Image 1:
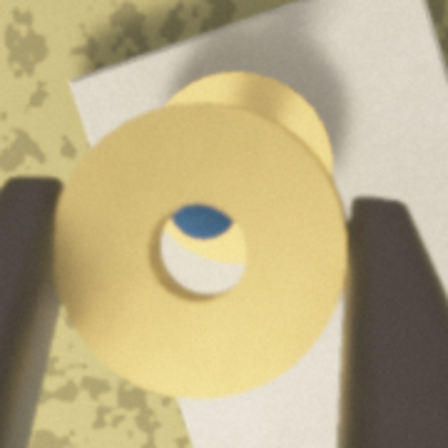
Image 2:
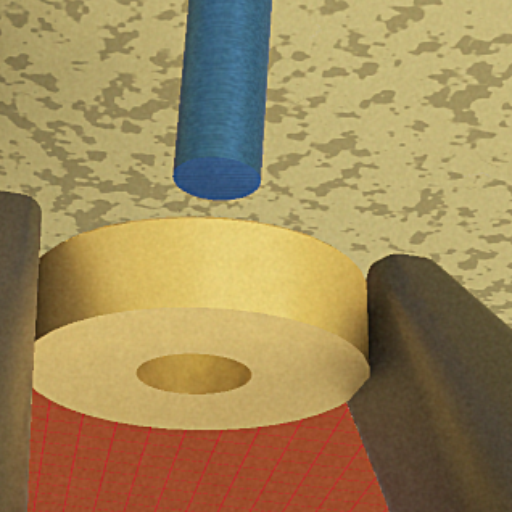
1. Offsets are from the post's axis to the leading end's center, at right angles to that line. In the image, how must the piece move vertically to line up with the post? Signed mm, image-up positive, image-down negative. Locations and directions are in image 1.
+2.8 mm
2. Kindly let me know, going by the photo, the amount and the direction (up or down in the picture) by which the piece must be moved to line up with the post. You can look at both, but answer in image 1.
Up, 2.8 mm
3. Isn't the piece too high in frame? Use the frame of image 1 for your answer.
No
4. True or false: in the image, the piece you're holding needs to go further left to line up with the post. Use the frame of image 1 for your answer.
True
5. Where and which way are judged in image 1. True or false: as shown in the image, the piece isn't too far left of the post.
True
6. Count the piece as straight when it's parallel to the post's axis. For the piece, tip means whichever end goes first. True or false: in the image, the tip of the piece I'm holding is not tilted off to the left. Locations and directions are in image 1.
True
